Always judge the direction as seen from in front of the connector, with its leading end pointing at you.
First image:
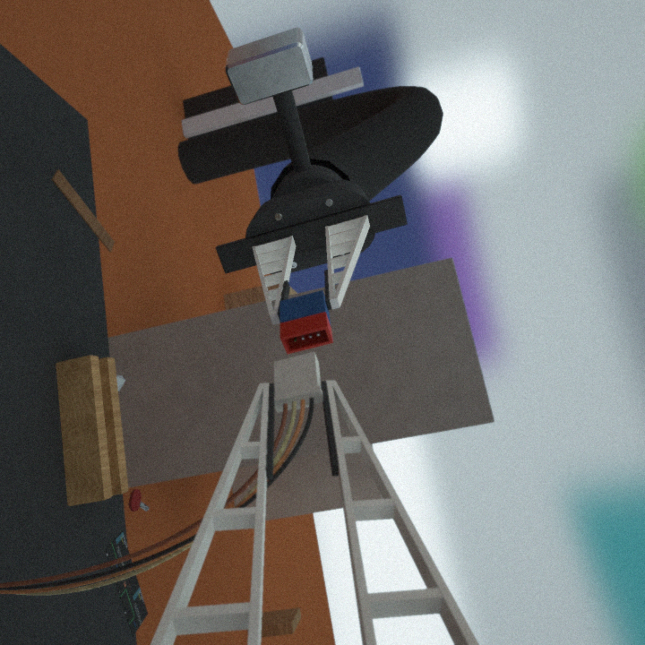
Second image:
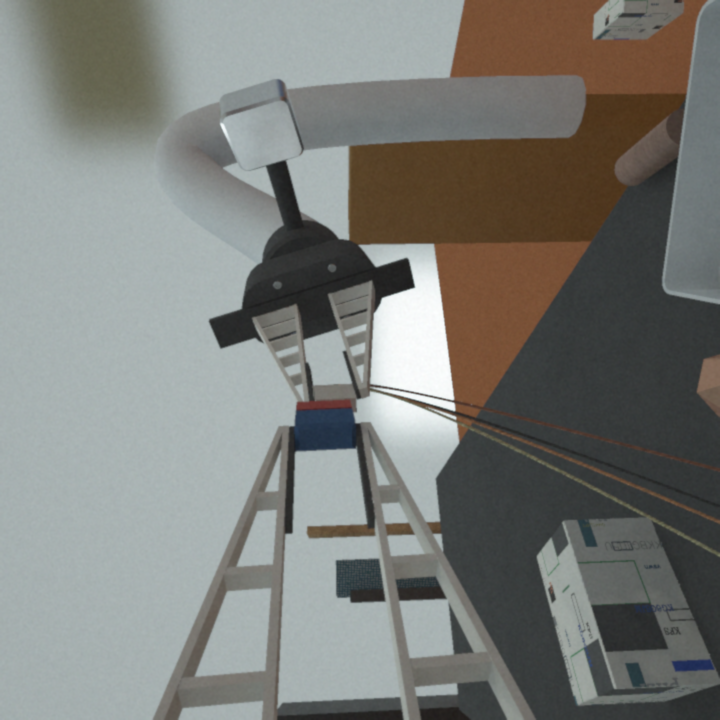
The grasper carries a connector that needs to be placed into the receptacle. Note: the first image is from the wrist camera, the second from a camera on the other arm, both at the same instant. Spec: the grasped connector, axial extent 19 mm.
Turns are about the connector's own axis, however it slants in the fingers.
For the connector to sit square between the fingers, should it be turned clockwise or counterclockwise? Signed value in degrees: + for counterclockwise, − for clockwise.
16

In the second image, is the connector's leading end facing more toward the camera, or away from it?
Toward
